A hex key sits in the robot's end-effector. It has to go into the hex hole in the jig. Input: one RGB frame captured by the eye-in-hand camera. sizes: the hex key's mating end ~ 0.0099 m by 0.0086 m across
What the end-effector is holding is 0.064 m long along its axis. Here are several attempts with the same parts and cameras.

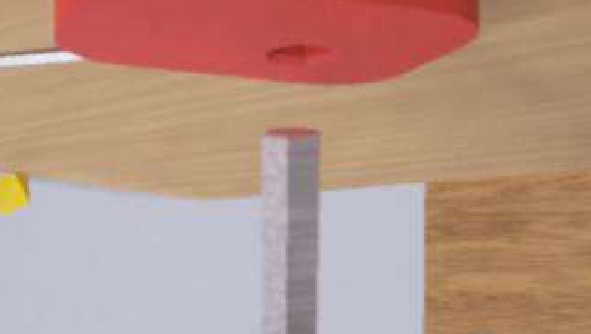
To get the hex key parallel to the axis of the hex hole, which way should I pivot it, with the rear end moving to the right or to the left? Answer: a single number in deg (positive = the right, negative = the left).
0

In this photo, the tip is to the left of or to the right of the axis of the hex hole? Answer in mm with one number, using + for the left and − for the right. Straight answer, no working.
1.5

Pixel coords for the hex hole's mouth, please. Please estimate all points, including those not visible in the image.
x=301, y=56

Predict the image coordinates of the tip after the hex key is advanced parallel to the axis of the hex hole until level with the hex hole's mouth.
x=292, y=51

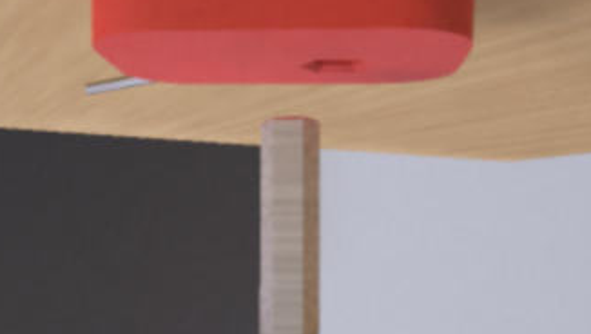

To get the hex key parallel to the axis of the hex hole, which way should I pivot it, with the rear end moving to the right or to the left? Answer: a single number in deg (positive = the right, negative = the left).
-1

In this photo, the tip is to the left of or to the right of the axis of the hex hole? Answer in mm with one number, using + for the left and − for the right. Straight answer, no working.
7.6

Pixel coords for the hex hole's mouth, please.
x=336, y=66

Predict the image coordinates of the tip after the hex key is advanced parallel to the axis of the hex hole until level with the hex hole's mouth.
x=291, y=63

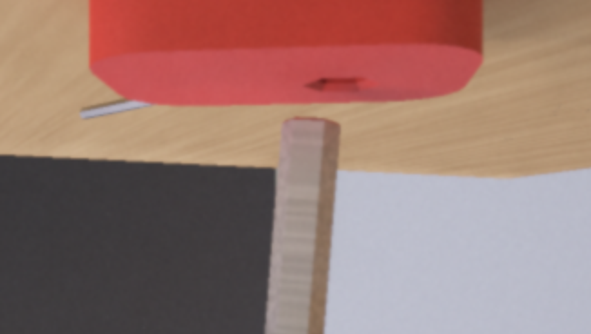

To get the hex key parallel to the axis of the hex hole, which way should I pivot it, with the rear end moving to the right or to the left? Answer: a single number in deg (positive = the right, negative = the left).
4

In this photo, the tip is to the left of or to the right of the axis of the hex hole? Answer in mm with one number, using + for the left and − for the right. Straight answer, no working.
4.9

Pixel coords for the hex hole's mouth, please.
x=341, y=85

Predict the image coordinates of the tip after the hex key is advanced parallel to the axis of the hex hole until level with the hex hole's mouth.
x=311, y=87

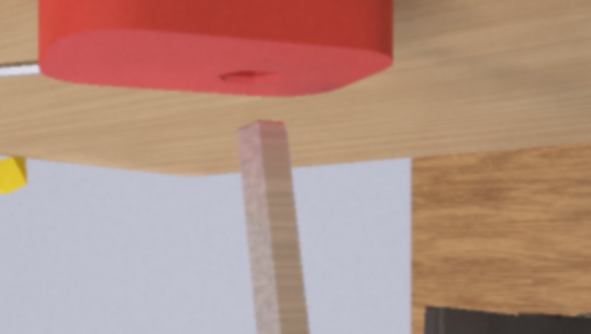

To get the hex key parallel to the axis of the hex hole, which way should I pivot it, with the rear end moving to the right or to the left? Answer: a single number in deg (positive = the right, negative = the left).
-6

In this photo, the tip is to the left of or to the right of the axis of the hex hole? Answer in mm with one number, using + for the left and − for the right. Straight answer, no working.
-2.2

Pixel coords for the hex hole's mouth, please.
x=250, y=77

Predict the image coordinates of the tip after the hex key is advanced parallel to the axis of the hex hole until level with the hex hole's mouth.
x=262, y=71

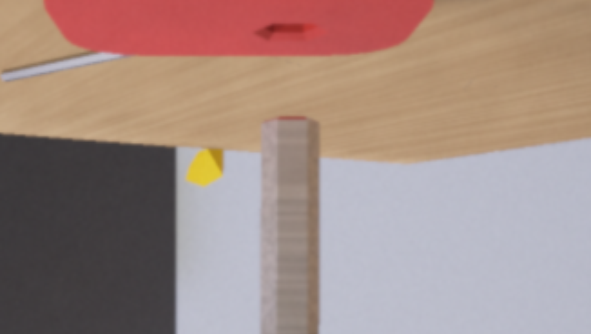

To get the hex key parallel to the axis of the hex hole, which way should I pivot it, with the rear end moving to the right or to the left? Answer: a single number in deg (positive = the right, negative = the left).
0

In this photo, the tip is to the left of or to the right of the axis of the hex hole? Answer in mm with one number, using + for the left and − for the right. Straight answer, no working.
0.0

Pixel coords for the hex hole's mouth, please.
x=290, y=32

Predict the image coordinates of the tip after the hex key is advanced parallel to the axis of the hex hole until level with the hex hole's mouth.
x=290, y=32

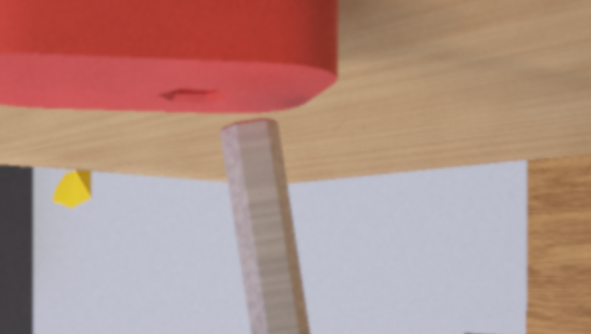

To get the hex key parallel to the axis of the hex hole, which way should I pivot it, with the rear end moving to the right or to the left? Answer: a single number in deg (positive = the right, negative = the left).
-9

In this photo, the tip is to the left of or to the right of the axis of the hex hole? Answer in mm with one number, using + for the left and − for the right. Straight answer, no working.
-9.1

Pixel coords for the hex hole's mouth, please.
x=194, y=96

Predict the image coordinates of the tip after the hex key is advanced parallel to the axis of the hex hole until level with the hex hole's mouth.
x=248, y=93

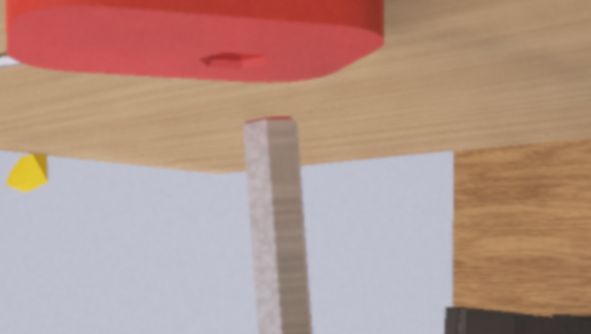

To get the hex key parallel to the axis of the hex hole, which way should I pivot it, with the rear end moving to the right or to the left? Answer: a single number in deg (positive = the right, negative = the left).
-4

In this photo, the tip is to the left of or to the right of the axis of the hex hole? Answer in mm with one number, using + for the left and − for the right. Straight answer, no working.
-6.1

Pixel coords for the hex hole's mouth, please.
x=234, y=61

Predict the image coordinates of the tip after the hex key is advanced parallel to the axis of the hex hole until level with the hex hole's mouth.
x=270, y=54

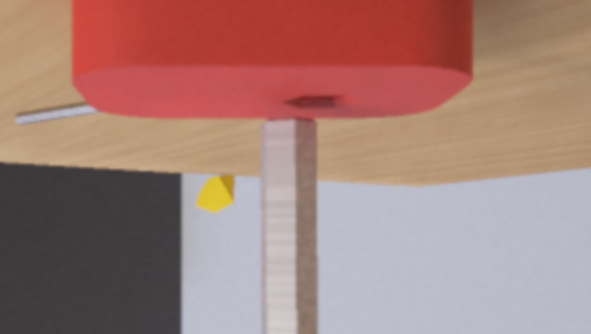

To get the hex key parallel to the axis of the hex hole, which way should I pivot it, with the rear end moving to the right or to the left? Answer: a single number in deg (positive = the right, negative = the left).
0

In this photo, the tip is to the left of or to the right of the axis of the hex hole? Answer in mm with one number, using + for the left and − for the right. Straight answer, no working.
5.4

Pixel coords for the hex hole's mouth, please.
x=320, y=102

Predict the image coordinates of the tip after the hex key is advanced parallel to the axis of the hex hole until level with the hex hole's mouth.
x=288, y=104
